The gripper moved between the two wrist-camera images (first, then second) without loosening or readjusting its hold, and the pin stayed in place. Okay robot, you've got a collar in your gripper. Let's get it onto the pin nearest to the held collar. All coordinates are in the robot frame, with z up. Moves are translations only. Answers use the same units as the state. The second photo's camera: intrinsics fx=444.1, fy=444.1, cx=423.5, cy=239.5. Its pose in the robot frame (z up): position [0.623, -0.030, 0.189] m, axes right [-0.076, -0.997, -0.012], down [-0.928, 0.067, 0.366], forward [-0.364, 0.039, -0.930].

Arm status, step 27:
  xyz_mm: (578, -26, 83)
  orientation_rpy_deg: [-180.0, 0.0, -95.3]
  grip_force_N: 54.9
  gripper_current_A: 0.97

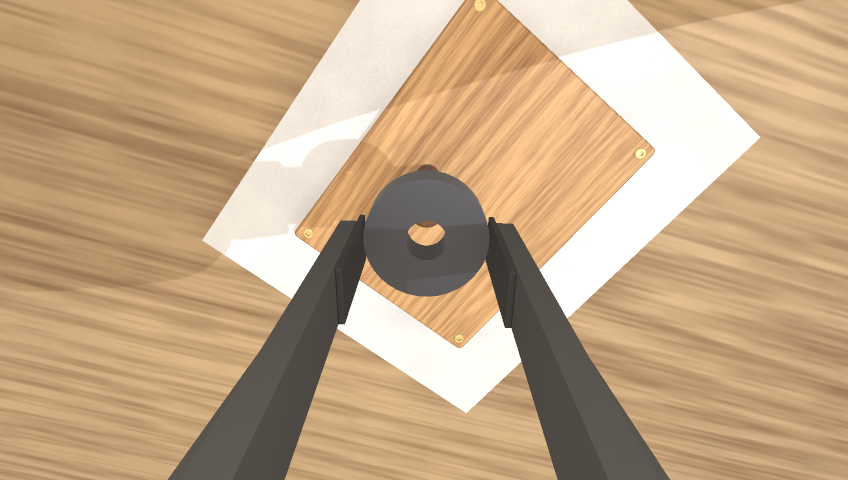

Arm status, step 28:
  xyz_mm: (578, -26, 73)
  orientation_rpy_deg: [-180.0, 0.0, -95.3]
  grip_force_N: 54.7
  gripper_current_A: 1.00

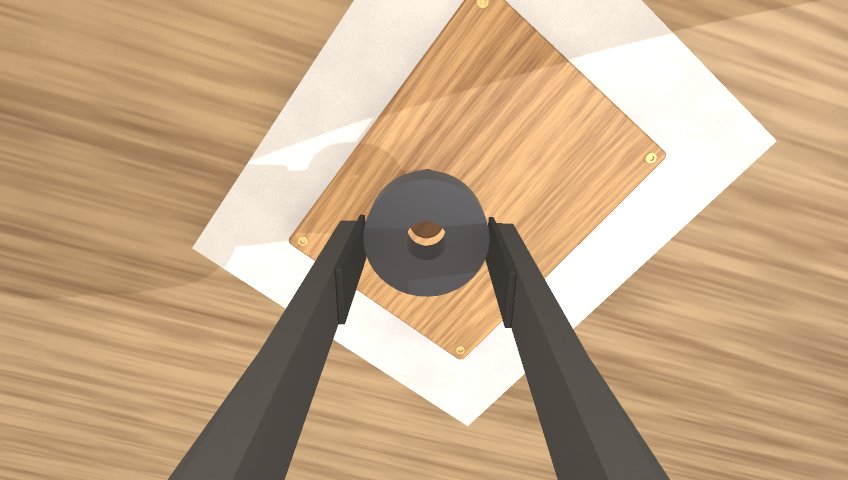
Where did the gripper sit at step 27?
(578, -26, 83)
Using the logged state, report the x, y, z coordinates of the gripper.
(578, -26, 73)
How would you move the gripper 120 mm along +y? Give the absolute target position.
(578, 94, 73)
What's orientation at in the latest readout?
[-180.0, 0.0, -95.3]
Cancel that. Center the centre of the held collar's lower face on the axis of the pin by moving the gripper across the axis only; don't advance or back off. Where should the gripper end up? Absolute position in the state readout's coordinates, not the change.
(578, -26, 73)
